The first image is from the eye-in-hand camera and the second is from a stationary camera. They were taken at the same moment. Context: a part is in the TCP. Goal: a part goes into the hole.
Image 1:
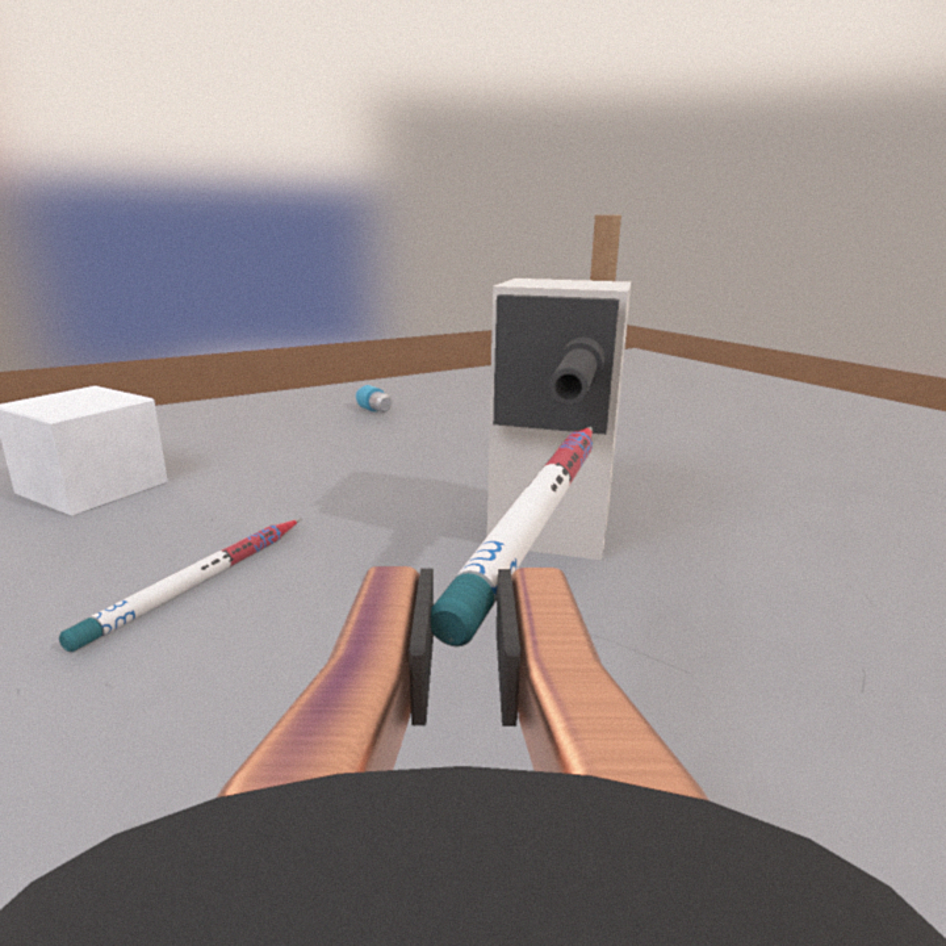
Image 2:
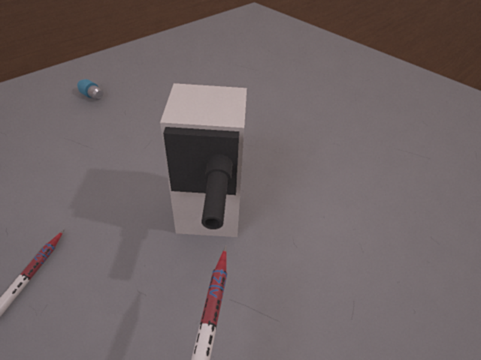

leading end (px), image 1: (590, 428)
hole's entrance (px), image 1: (568, 386)
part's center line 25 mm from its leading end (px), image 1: (573, 452)
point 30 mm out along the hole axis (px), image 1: (556, 410)
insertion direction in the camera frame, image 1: [0.25, -0.34, 0.91]
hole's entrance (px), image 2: (212, 223)
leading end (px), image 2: (226, 245)
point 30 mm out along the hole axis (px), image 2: (206, 270)
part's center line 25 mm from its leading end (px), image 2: (217, 285)
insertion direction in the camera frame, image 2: [0.04, -0.70, 0.71]
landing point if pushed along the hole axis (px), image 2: (226, 235)
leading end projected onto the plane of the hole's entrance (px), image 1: (592, 422)
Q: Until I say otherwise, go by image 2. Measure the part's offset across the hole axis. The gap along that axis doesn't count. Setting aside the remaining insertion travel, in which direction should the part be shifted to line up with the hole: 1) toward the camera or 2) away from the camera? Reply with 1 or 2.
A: 1
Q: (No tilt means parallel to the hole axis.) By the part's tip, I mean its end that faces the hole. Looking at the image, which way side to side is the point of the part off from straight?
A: Right
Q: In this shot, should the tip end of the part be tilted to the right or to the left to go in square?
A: It should be tilted to the left.
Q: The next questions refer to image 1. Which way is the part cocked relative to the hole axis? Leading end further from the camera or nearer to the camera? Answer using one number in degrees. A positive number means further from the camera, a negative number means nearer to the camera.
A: -2
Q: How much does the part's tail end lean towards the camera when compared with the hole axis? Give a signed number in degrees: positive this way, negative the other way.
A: -2
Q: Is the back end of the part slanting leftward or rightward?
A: It slants leftward.
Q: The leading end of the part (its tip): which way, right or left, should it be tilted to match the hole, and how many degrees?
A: Left, 6°
